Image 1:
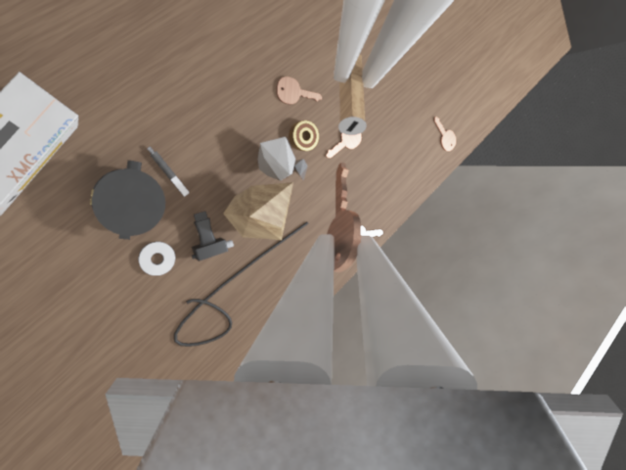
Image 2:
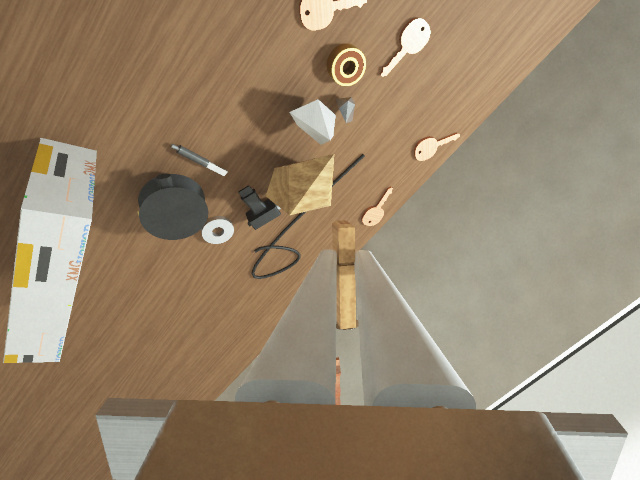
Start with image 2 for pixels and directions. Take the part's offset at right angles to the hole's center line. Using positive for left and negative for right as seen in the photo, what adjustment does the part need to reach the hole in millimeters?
-4.5 mm

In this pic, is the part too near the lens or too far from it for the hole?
Too far

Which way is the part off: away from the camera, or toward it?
away

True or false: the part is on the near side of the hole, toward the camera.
False
